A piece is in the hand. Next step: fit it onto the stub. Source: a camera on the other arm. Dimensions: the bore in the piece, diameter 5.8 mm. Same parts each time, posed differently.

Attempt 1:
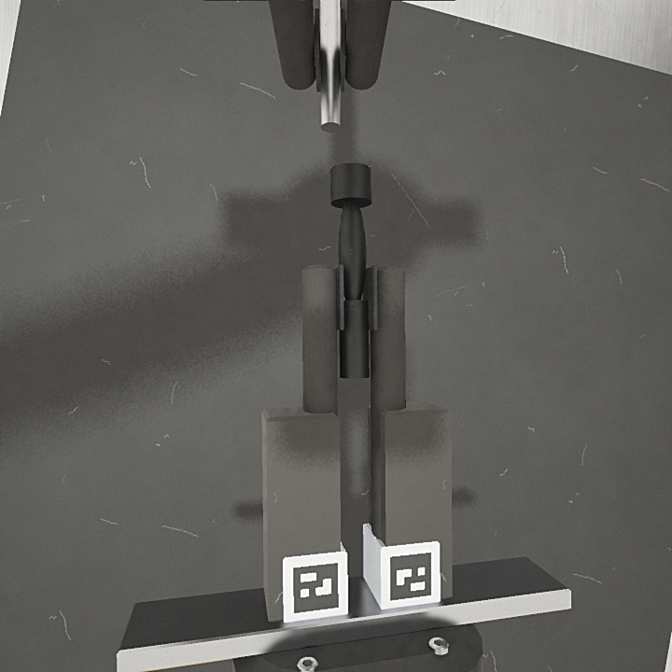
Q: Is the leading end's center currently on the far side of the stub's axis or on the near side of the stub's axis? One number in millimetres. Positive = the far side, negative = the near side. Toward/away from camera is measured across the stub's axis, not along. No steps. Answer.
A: 9
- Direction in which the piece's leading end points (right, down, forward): [-0.02, -1.00, 0.01]

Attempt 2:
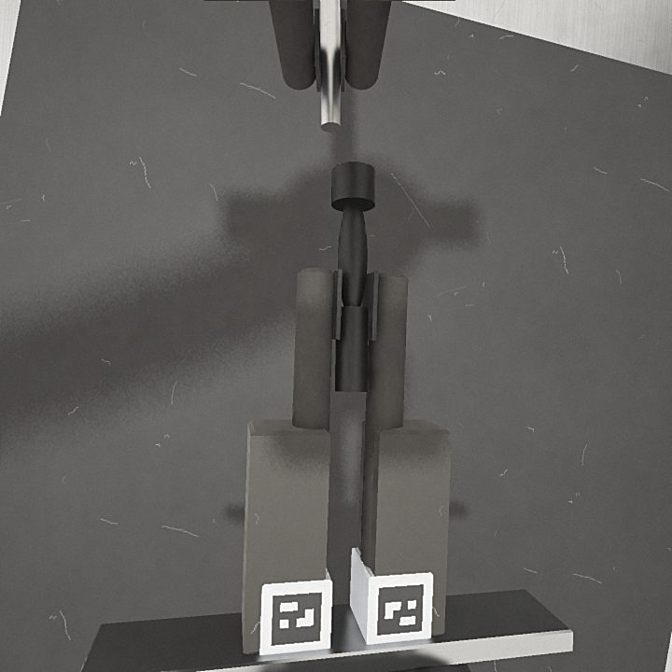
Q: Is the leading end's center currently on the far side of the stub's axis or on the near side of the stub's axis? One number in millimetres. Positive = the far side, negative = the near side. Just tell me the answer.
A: 2
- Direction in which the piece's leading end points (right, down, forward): [0.01, -1.00, 0.09]

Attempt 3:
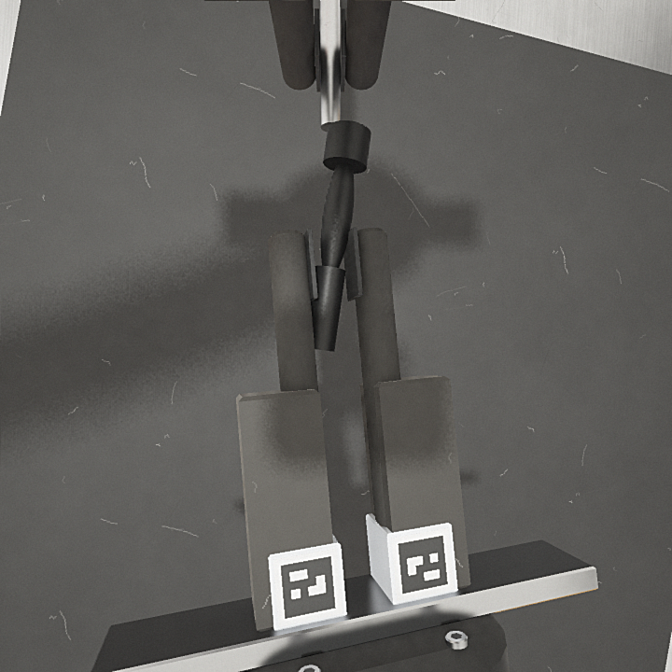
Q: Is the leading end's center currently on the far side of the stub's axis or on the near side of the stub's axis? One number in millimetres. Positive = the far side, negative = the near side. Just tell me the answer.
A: 0
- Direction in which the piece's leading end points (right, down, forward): [0.14, -0.99, 0.02]

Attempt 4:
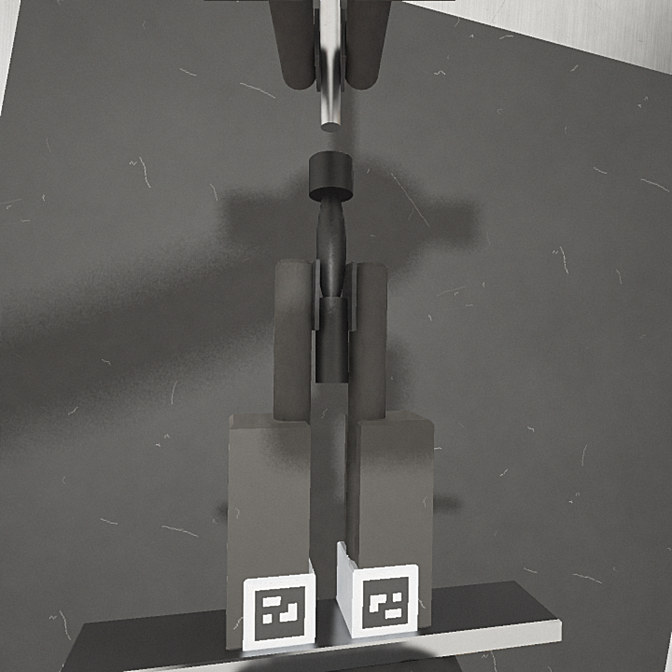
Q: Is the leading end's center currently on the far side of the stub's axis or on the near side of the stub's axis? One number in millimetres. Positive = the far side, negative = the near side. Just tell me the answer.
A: 0
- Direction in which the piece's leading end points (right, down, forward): [-0.01, -1.00, 0.09]

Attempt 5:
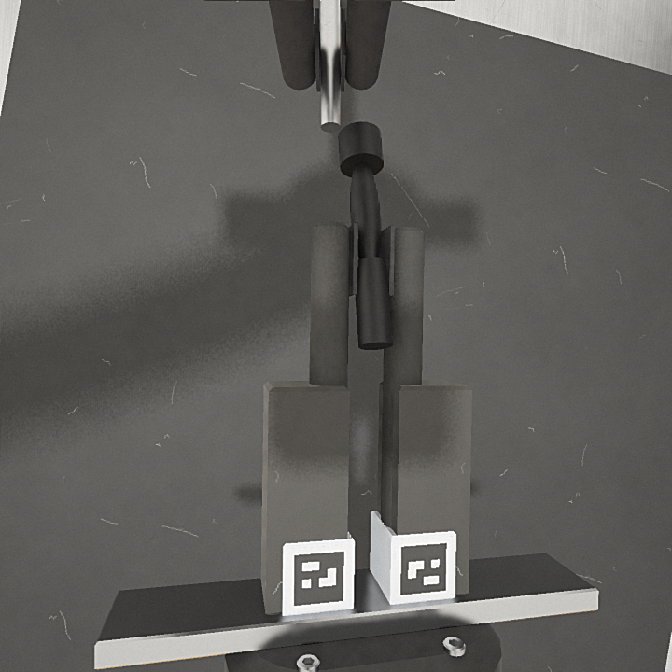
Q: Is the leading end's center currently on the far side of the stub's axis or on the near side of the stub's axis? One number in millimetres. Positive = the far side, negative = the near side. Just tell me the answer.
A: 2
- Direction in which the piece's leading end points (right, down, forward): [-0.06, -0.97, 0.24]

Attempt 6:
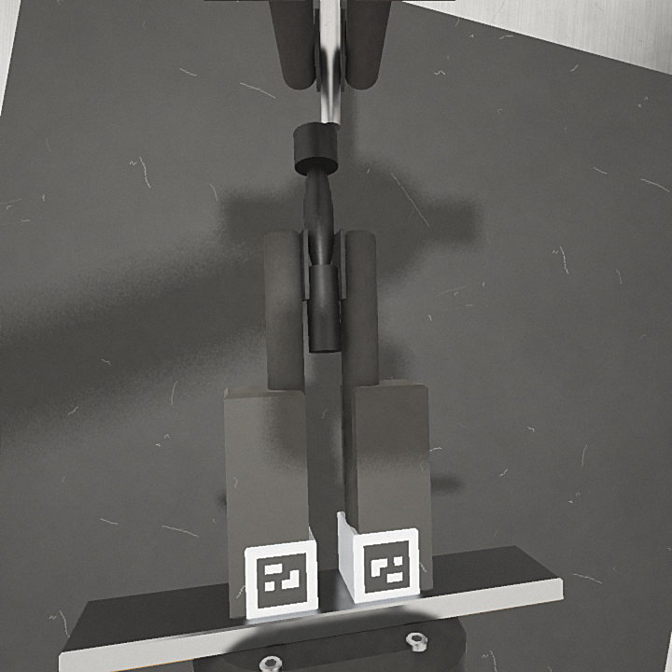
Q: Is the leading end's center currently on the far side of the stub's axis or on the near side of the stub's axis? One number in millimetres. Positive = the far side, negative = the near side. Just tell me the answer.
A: 1
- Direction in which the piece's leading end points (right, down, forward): [-0.05, -0.99, 0.13]

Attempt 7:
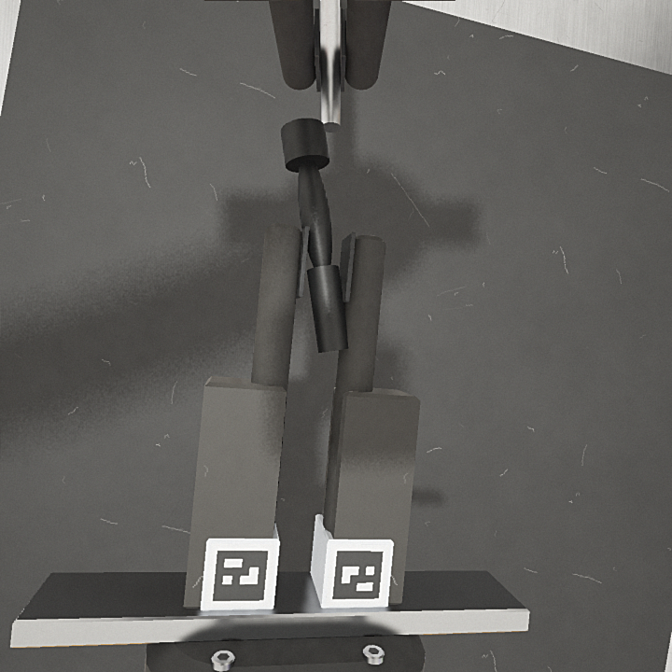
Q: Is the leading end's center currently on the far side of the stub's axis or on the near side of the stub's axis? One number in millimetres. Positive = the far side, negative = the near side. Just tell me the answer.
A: -2
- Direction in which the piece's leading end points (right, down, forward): [-0.14, -0.99, 0.03]

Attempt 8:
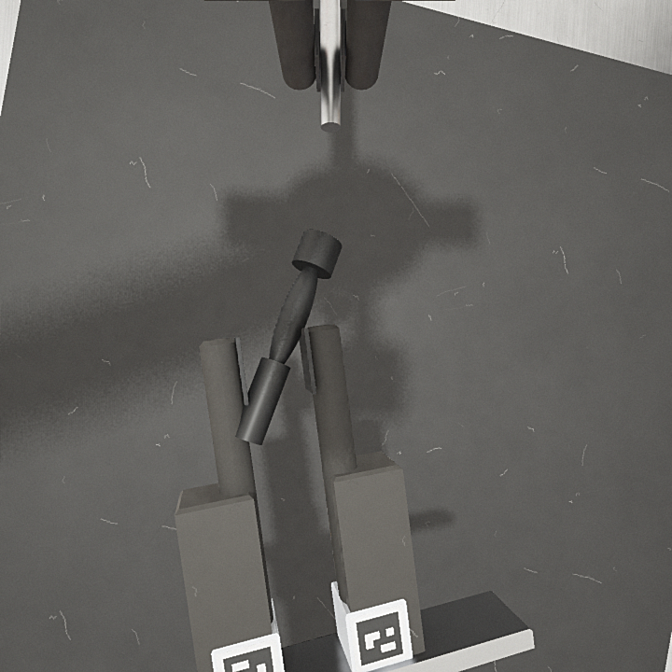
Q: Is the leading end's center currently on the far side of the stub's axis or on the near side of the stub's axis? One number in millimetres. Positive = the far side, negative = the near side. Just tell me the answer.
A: 10
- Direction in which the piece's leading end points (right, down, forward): [0.33, -0.92, 0.19]
